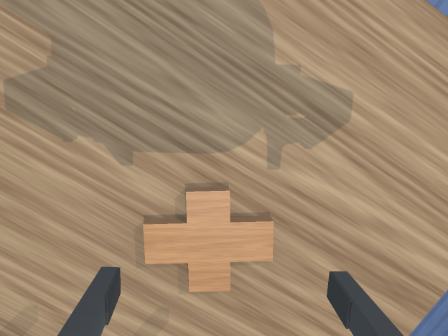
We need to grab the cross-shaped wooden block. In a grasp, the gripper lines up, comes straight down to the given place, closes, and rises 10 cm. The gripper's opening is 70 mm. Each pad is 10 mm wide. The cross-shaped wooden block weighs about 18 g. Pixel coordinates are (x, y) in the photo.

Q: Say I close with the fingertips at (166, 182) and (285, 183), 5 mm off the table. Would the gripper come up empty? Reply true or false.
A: true
